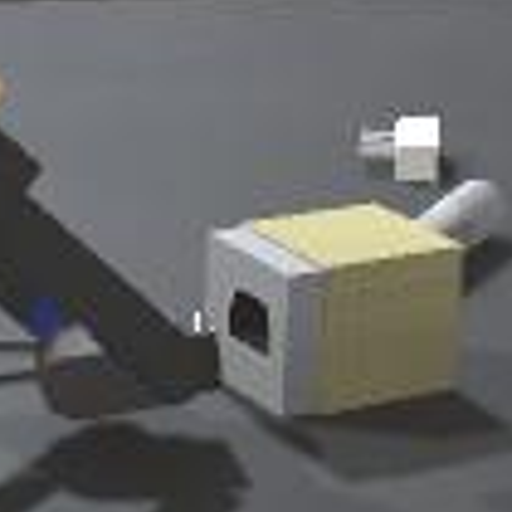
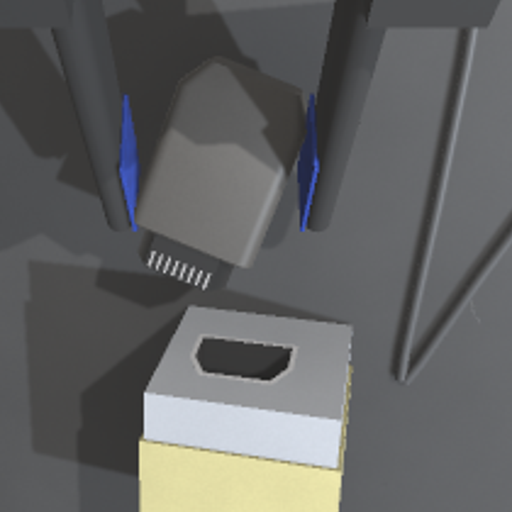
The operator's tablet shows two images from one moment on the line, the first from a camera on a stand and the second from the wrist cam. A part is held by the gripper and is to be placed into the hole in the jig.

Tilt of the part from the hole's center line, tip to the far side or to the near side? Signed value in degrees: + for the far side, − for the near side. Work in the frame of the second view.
-3
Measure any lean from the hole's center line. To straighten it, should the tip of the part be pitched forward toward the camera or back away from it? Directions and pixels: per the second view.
The tip should be pitched back away from the camera.
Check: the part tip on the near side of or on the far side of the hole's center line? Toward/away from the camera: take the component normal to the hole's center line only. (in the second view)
far side
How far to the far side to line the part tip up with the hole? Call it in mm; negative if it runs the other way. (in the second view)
-2.7
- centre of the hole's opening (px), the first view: (250, 320)
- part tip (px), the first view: (212, 349)
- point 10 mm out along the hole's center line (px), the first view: (218, 326)
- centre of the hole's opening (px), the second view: (242, 358)
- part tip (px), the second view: (182, 268)
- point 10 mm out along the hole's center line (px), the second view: (243, 318)
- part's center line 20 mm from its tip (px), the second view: (214, 184)
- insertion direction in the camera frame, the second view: [-0.03, 0.94, 0.35]
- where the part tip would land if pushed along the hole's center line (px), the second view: (180, 350)
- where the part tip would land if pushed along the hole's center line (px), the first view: (278, 337)
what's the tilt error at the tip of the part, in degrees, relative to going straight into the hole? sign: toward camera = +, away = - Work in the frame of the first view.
+19°
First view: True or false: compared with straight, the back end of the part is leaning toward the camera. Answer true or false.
false
